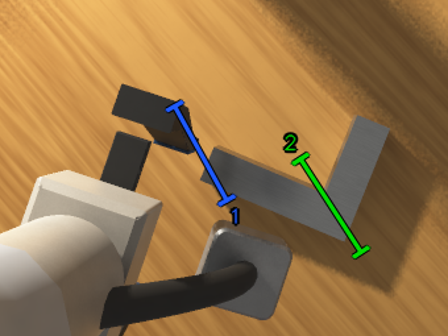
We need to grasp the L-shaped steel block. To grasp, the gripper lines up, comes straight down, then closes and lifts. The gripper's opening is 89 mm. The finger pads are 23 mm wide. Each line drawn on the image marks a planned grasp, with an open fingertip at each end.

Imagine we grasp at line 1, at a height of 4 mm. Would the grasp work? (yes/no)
no
